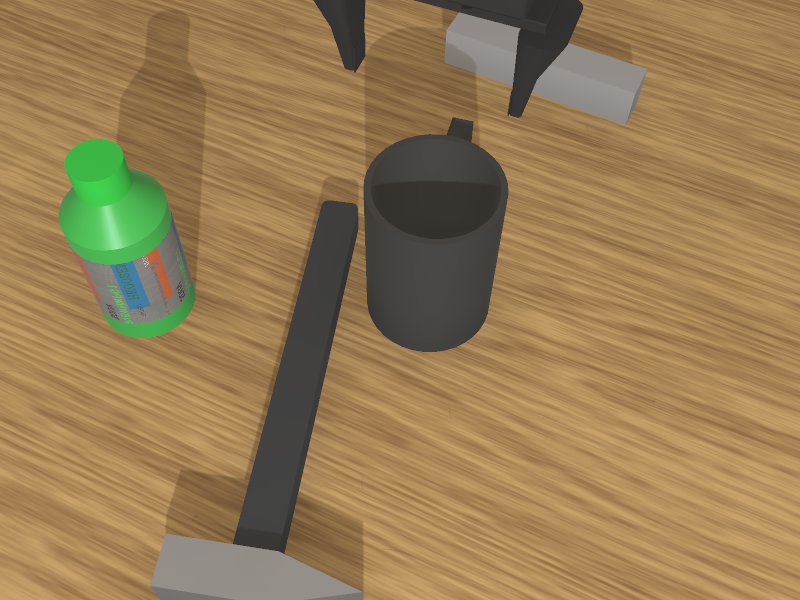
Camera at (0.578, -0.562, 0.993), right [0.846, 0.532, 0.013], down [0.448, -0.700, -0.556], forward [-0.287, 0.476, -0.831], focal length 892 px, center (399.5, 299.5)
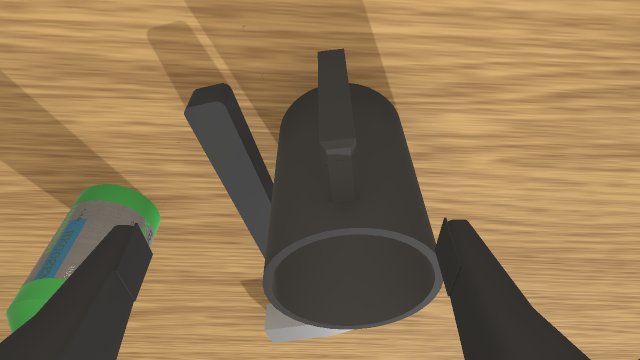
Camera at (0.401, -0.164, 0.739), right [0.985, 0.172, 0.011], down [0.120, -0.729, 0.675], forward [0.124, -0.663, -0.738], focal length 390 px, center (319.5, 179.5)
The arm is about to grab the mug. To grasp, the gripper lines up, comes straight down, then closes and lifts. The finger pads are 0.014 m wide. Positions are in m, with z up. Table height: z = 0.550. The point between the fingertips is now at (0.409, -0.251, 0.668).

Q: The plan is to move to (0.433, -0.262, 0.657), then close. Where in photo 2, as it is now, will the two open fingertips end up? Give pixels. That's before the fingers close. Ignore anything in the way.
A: (236, 240) and (490, 236)

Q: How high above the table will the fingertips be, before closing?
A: 0.107 m

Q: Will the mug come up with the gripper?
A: No.

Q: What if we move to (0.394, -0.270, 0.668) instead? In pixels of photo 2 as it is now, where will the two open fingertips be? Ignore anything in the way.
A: (103, 272) and (371, 267)

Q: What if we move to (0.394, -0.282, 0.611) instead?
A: (161, 176) and (351, 173)
